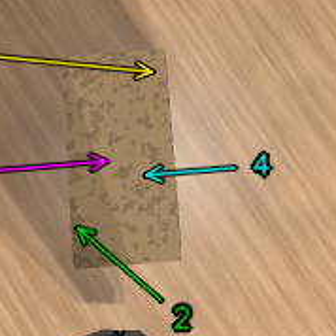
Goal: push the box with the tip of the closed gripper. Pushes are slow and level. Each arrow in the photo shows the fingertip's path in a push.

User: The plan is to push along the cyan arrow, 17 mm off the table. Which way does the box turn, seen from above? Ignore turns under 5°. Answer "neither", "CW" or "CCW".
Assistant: CW
